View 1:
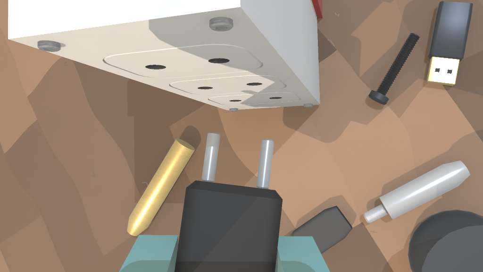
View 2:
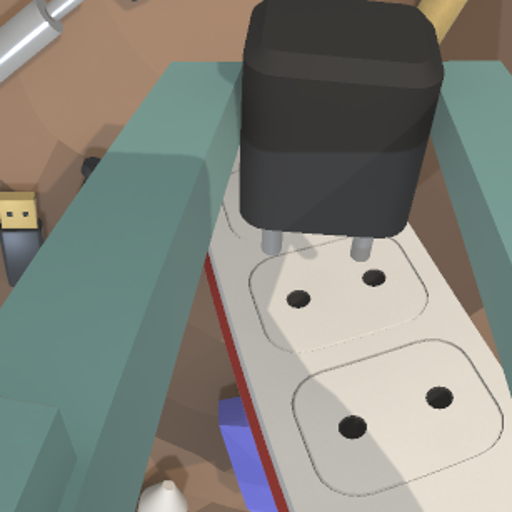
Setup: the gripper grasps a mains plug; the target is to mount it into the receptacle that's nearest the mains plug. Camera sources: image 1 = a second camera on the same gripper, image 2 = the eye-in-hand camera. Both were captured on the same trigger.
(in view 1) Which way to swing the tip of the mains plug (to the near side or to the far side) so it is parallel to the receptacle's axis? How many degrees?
Near side, 4°
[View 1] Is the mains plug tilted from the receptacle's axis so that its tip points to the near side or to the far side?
Far side
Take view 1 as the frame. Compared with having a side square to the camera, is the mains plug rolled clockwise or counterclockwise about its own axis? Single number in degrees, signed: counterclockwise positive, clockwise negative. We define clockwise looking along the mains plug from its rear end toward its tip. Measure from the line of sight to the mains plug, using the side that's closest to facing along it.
-1
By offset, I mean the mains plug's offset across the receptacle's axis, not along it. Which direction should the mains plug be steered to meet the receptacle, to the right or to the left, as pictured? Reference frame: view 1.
It should be steered to the left.
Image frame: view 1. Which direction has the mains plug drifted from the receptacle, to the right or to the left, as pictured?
It has drifted to the right.
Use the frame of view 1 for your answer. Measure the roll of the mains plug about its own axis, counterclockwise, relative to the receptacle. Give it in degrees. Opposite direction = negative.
-19
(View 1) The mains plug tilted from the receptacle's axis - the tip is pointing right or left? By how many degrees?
Right, 8°
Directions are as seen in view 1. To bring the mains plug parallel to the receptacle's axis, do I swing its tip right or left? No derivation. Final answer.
Left
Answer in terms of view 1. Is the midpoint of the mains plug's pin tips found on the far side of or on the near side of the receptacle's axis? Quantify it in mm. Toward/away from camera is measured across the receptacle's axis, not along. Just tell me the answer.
Near side, 5 mm
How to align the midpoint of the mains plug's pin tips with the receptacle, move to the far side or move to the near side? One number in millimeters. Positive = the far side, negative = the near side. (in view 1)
5
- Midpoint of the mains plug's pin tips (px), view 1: x=241, y=136
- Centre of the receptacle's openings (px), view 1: x=229, y=86
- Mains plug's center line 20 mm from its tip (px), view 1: x=234, y=193
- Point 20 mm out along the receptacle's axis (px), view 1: x=230, y=140
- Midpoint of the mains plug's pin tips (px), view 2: x=315, y=252
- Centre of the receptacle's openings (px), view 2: x=336, y=288
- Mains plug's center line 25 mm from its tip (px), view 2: x=326, y=170
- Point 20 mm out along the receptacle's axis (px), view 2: x=332, y=230
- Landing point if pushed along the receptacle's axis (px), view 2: x=321, y=306
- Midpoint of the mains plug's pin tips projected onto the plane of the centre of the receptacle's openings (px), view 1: x=239, y=83
